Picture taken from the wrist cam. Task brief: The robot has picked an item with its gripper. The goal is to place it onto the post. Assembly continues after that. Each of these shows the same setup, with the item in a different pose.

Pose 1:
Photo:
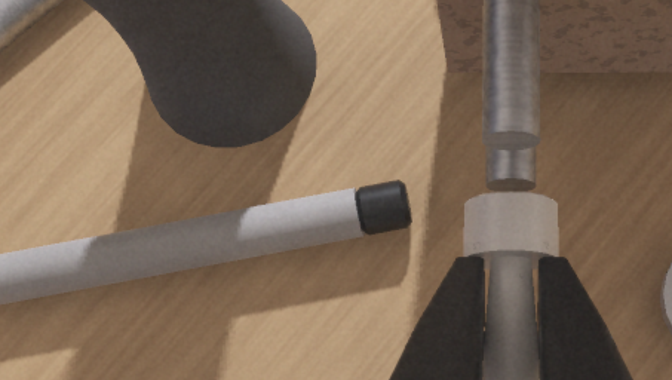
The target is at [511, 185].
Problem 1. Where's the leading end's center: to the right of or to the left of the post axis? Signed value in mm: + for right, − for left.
0.0
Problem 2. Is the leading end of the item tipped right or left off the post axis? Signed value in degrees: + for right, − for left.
0
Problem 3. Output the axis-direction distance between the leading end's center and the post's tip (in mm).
2.9

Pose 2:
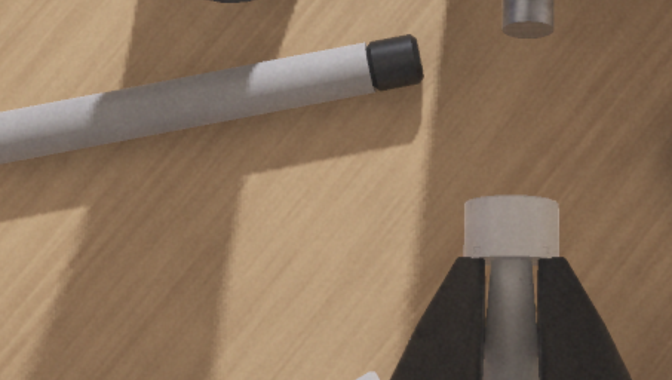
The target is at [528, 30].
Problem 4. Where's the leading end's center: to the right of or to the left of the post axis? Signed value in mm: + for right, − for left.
-2.4
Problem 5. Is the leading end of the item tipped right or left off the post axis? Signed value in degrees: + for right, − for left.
0
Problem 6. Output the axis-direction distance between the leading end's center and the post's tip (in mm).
25.3

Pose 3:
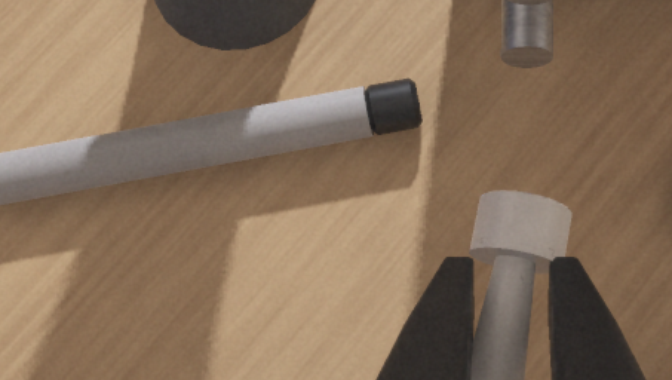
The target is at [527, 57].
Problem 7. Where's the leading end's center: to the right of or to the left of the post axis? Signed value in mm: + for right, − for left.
-0.2
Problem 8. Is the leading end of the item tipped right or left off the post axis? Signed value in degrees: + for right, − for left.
+10
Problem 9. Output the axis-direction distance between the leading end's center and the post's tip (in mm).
20.2

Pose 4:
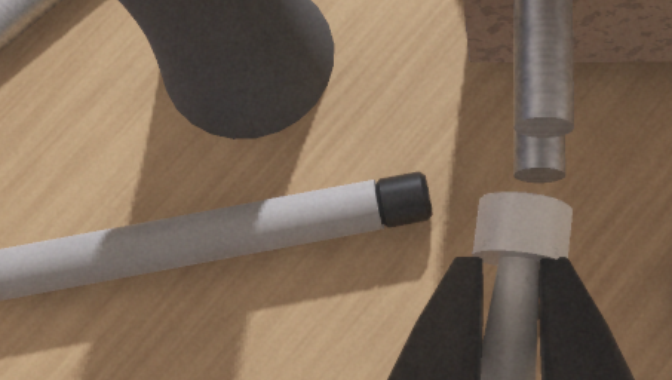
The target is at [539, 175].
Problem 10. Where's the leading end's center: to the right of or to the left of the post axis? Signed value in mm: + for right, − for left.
-2.1
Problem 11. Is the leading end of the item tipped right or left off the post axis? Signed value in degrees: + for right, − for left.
+6
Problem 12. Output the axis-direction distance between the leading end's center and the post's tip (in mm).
3.5

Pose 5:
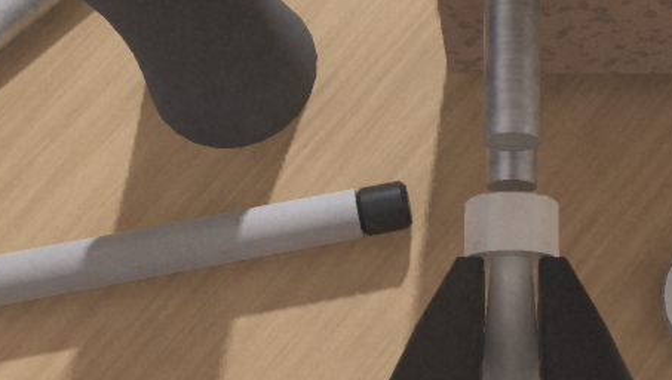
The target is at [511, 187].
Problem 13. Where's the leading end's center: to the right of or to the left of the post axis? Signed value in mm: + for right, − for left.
0.0
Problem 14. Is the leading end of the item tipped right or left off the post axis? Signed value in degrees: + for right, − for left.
0
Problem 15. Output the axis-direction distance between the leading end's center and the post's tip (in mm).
2.7

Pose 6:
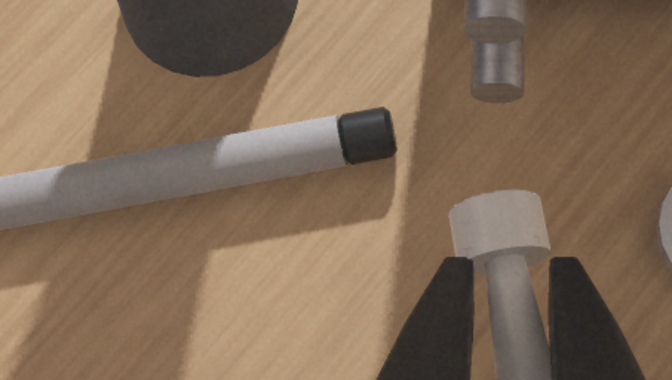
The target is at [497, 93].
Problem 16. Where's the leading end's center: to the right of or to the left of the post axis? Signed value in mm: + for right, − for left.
-0.3
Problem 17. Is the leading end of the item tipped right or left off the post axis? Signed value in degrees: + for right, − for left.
-10
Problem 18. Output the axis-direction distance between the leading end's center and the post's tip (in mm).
13.6

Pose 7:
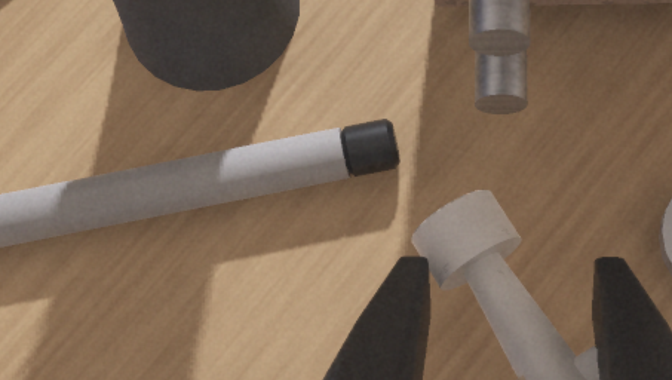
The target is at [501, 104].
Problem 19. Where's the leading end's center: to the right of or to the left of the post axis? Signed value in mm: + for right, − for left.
-7.5
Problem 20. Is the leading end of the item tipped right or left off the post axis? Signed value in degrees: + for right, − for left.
-31
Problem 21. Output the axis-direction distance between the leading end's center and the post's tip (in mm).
13.9
